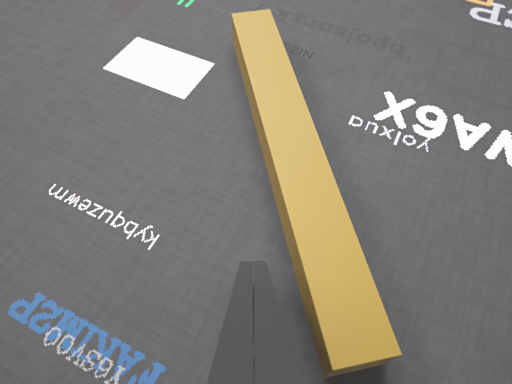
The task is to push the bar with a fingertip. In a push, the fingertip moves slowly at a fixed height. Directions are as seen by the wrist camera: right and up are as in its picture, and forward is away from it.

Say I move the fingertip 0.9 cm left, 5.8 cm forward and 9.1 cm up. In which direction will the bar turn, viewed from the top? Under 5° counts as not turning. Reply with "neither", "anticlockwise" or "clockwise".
neither

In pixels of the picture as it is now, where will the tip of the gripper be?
(237, 64)
